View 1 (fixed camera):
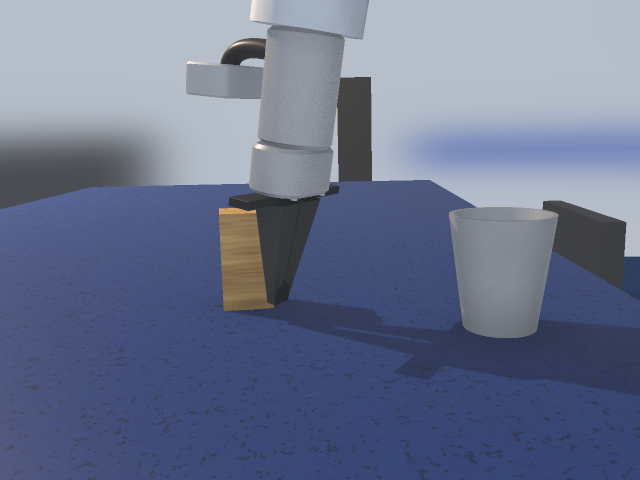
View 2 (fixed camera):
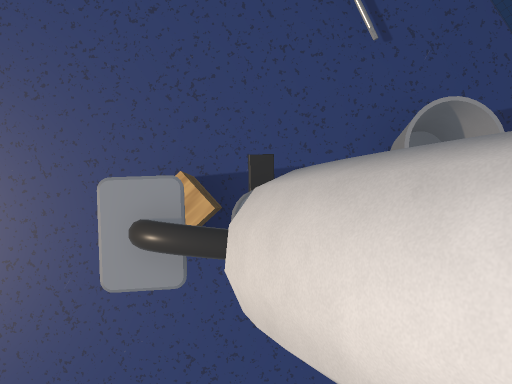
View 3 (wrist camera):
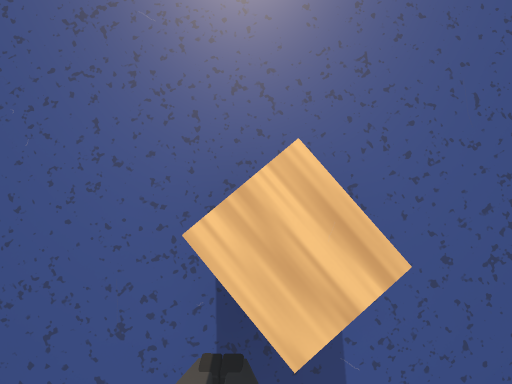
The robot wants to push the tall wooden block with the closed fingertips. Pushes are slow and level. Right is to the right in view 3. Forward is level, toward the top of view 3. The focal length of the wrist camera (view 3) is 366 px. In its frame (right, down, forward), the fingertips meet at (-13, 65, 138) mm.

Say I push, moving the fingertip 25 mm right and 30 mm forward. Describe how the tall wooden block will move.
It slides, and turns counterclockwise by about 30° (seen from above).
